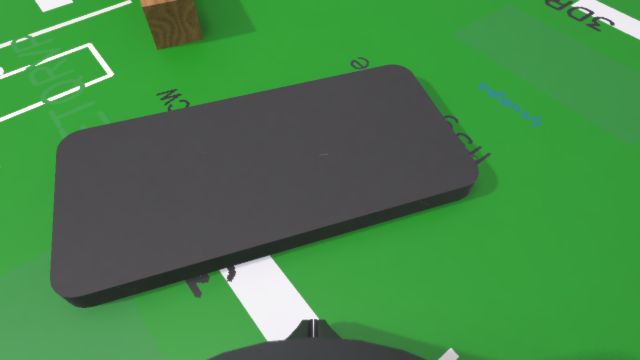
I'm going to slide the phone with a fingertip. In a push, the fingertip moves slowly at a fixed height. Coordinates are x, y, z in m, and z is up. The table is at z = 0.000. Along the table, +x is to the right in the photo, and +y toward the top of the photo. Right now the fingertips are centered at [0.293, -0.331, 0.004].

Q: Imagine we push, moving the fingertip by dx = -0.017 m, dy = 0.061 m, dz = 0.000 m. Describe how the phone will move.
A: It slides along with almost no turn.

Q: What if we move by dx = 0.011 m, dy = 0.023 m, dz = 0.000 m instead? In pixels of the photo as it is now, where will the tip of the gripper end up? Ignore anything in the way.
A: [350, 257]

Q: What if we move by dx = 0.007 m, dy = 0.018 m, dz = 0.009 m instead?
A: [338, 257]

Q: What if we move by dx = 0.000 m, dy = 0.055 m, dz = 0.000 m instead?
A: [314, 174]

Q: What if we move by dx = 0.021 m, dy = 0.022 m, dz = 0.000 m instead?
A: [380, 260]
